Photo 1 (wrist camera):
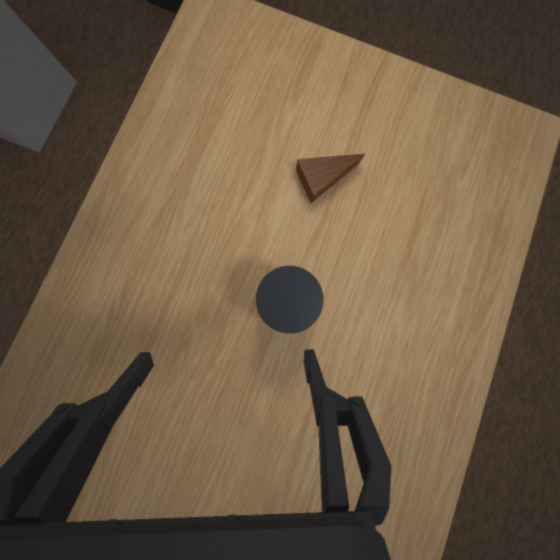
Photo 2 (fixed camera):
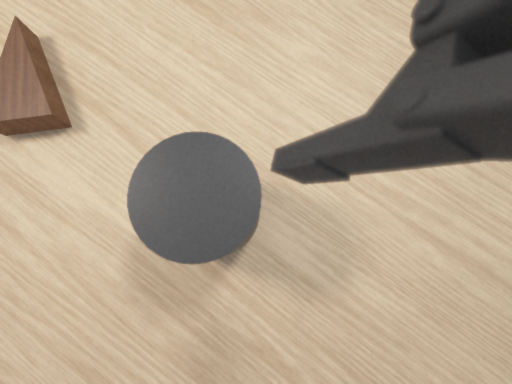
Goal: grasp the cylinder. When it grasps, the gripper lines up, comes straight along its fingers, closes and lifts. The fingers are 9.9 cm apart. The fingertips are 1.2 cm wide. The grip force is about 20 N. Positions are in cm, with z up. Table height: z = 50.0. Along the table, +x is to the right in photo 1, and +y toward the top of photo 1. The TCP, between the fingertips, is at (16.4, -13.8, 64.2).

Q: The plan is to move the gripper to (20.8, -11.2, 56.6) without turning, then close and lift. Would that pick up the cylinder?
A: Yes

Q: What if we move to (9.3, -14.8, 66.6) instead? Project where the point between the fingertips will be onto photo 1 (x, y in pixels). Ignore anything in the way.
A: (89, 386)

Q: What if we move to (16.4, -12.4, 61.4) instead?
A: (236, 330)

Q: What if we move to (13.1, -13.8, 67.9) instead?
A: (148, 376)

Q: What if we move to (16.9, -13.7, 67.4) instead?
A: (228, 369)
